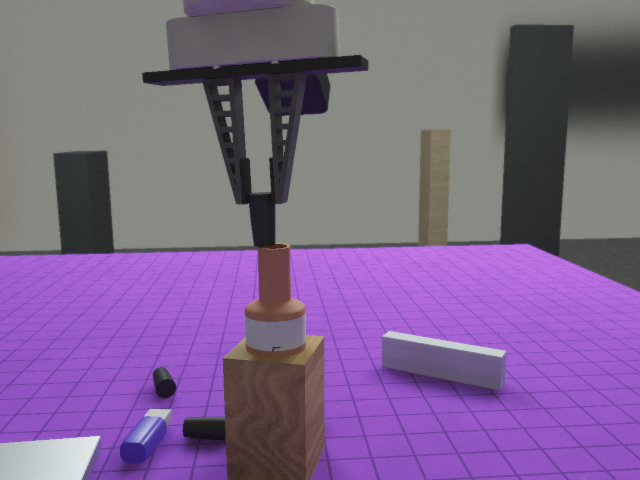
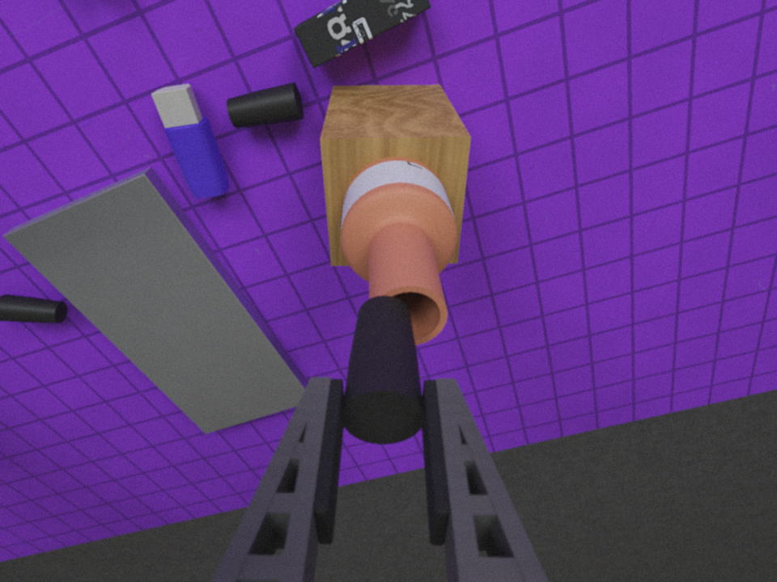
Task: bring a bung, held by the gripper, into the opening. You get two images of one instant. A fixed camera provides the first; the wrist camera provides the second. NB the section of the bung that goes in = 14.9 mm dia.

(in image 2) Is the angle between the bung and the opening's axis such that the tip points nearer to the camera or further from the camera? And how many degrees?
0.4 deg further

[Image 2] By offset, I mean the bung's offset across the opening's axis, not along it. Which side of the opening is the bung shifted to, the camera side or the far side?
The camera side, 1 mm.

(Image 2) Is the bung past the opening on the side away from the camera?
No

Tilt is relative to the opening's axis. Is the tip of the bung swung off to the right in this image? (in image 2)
Yes.

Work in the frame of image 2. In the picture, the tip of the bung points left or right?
right
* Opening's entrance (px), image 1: (273, 246)
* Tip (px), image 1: (264, 244)
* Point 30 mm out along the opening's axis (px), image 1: (272, 195)
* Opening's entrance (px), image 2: (408, 317)
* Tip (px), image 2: (384, 316)
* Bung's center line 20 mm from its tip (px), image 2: (383, 376)
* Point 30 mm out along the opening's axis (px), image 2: (420, 416)
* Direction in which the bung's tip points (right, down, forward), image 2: [0.00, -0.58, 0.81]
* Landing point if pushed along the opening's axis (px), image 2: (384, 315)
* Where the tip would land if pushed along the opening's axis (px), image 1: (264, 245)

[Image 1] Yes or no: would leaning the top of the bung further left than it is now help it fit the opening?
no
